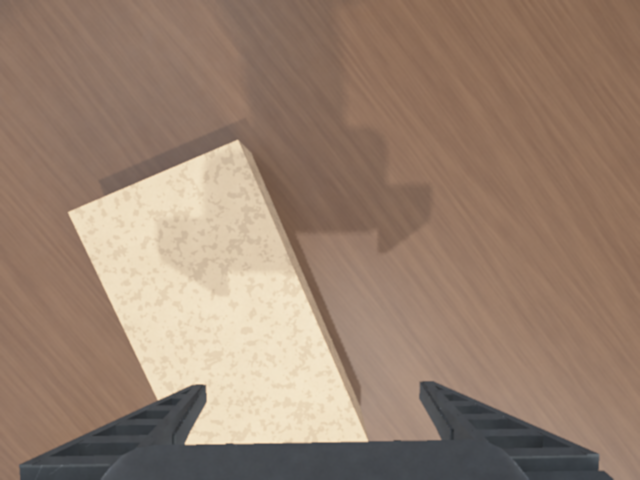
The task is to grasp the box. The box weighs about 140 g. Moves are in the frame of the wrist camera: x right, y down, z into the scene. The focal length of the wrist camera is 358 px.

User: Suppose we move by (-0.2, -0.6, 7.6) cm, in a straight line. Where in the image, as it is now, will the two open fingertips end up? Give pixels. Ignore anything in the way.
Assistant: (246, 325) and (379, 324)

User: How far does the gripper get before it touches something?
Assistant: About 5.5 cm
